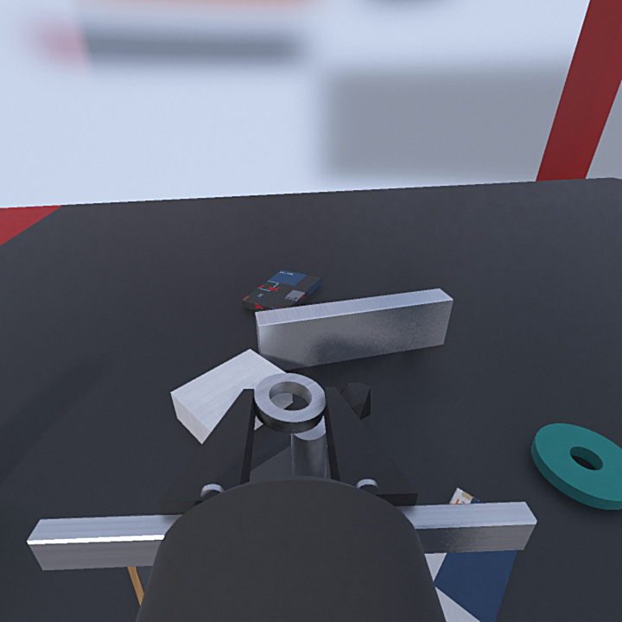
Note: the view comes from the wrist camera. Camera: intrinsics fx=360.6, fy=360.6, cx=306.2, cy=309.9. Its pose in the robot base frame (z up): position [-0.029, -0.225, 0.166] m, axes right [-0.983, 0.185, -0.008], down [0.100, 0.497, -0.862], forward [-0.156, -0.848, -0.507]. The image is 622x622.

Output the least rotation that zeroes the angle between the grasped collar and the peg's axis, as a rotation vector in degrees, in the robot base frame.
[-2, 8, 0]

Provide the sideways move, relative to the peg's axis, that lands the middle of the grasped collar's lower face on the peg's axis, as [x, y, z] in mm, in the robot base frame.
[-7.9, -1.7, 0.0]

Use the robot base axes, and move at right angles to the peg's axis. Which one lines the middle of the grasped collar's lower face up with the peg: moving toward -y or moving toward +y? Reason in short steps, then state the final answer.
Move to the right ≈ 7.6 mm, along [-0.99, 0.15, 0.00]
Move further from the camera ≈ 2.8 mm, along [-0.15, -0.99, 0.00]
y: 7.6 × 0.15 + 2.8 × -0.99 = -1.6 mm
Answer: -y

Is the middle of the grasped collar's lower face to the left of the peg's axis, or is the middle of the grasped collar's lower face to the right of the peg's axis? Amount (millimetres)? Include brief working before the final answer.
Lower end at [288, 407], peg at [309, 424]
Gap along the axis ≈ 12.7 mm
Pushed straight on, it lands at [289, 431]
Its miss has a component of 19.3 px to the left
Scale that way ≈ 2.56 px/mm
Offset = 19.3 / 2.56 = 7.5 mm
Answer: Left, 7.5 mm

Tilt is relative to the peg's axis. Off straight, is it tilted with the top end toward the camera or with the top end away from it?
Top away

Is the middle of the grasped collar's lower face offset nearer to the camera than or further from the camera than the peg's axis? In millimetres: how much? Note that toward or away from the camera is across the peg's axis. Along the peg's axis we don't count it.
Nearer, 2.8 mm

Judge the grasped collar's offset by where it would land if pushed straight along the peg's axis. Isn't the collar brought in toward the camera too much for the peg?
Yes

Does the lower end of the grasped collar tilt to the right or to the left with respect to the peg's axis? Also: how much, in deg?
Left, 8°

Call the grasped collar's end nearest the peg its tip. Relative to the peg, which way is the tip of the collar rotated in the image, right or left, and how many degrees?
Left, 8 degrees

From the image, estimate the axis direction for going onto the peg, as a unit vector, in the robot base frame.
[0.00, 0.00, -1.00]

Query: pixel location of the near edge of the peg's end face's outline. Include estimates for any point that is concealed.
[309, 440]

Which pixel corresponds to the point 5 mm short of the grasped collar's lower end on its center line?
[290, 396]

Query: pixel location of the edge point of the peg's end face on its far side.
[308, 410]

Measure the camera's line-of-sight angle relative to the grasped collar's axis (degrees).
48°

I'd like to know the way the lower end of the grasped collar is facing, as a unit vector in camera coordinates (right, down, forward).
[-0.13, 0.88, 0.45]

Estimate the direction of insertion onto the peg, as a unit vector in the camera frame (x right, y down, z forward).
[0.01, 0.86, 0.51]

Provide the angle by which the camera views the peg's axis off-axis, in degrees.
42°

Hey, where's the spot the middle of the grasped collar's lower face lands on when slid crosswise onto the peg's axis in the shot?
[309, 401]
